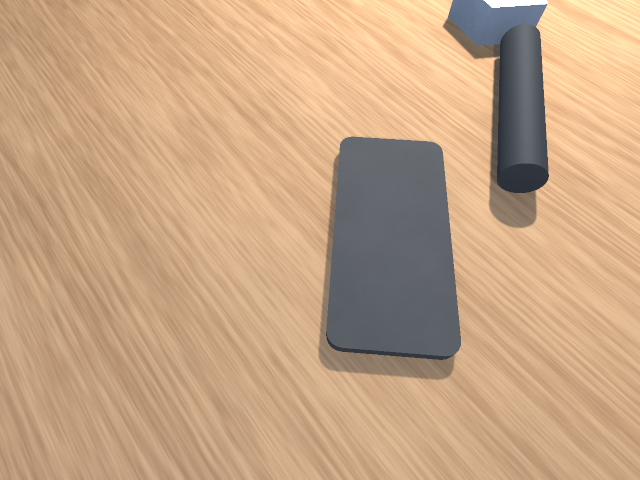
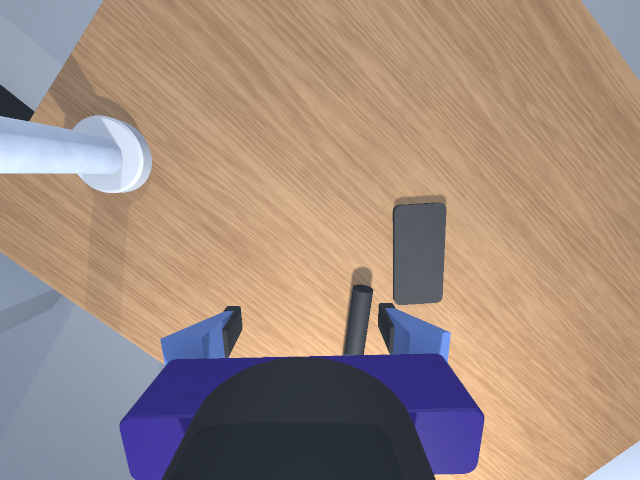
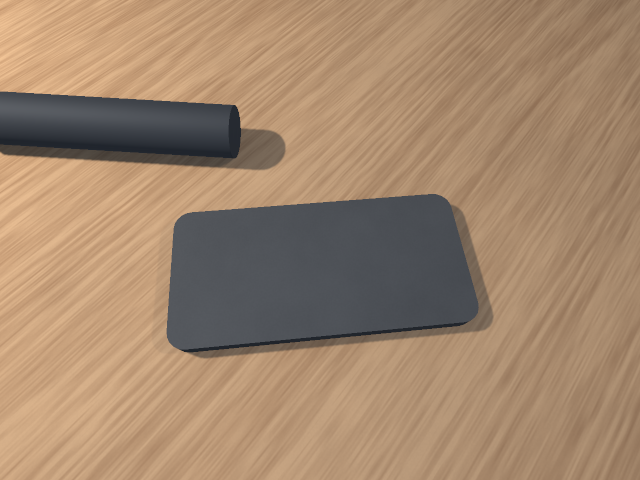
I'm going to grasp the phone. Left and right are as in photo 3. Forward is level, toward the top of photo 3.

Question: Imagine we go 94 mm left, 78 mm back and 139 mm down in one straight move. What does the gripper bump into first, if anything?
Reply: Nothing
